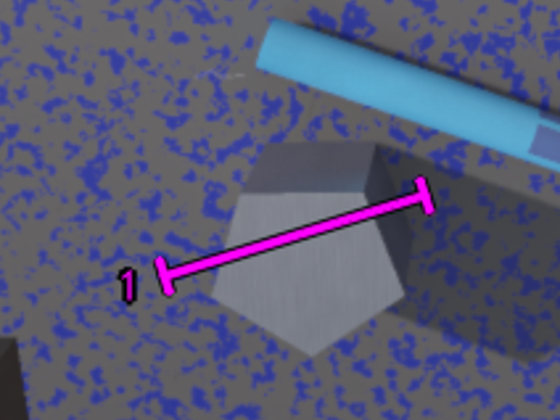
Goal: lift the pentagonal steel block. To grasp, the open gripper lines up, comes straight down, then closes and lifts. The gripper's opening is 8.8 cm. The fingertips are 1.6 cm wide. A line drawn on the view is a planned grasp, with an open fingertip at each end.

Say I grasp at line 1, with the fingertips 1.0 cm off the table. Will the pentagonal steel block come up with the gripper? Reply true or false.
true
